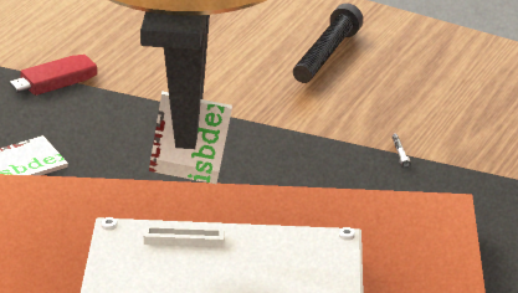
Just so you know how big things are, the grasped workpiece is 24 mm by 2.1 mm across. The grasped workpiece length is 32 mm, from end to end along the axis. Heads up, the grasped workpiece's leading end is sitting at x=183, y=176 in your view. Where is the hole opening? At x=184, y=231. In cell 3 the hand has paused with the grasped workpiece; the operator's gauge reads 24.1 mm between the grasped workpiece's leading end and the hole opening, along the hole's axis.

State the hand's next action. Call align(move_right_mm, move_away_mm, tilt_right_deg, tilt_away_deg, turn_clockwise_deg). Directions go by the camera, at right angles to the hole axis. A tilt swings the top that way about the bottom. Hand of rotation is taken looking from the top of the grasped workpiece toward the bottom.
align(0.1, -0.3, -9, 1, -2)

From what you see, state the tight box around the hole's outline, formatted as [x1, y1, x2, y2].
[148, 227, 219, 236]

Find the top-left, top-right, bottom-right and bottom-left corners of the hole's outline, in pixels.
x=149, y=227, x=219, y=230, x=218, y=236, x=148, y=233

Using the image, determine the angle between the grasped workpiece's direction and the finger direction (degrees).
9°

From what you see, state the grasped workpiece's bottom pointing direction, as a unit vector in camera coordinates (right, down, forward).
[-0.21, 0.75, 0.62]

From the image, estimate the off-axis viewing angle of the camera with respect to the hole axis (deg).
53°

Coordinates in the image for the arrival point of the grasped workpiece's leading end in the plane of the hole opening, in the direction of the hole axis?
x=183, y=231
